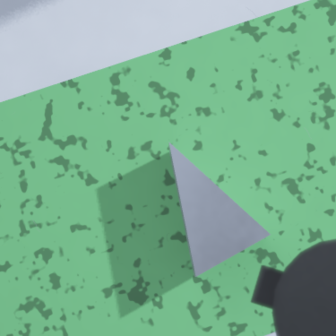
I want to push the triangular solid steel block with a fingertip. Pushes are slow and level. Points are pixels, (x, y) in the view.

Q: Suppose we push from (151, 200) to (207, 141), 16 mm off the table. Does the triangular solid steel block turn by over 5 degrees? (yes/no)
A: yes
